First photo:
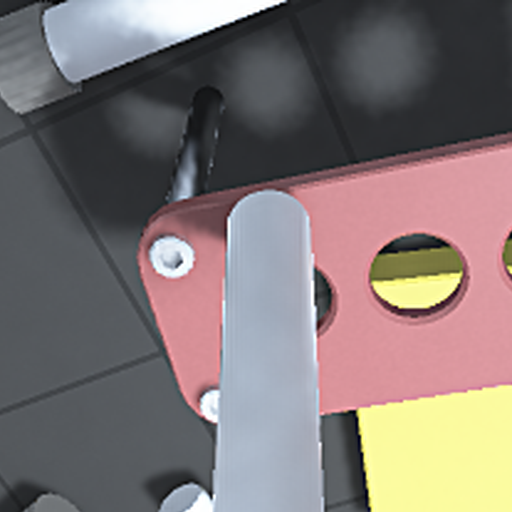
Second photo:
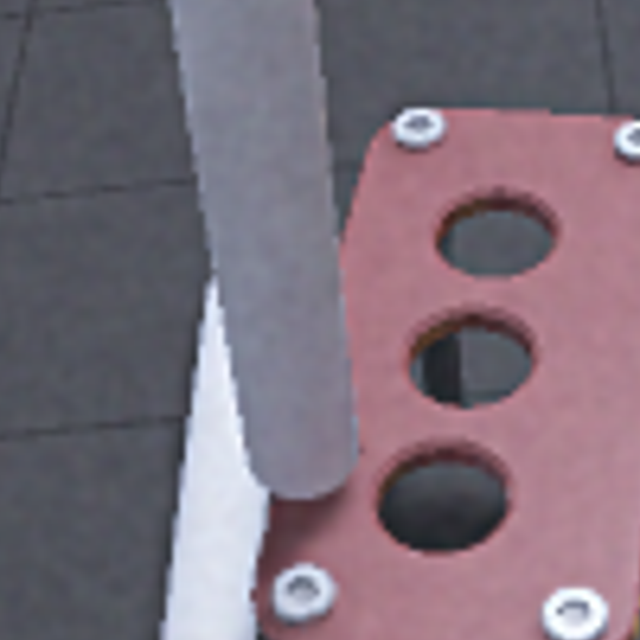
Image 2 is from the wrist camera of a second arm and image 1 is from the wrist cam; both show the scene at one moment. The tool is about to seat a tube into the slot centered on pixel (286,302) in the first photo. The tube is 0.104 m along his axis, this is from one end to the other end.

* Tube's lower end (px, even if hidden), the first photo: [268, 225]
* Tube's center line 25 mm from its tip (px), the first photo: [268, 336]
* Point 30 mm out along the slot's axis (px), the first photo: [271, 440]
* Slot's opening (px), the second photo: [441, 495]
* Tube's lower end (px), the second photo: [304, 460]
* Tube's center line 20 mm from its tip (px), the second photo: [281, 300]
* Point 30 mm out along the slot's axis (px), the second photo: [417, 265]
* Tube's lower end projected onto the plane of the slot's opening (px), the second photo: [307, 478]
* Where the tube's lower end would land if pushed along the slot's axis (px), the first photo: [270, 215]
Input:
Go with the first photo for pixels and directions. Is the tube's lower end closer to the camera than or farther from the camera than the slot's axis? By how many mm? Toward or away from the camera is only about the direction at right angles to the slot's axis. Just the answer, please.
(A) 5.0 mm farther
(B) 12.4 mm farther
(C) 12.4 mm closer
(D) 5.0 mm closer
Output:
C
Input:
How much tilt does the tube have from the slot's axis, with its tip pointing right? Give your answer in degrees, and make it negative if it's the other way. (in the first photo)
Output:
-4
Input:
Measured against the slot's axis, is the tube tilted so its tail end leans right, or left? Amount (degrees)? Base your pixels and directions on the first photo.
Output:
4° right
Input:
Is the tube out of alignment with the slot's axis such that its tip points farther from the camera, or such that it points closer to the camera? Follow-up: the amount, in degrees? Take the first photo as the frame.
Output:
1° farther
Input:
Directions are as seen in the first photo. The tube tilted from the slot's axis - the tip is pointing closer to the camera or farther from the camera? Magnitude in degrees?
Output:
1° farther
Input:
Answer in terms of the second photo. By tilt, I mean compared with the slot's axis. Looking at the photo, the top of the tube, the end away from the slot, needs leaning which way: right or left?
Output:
left
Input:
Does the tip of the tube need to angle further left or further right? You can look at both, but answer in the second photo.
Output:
Further right
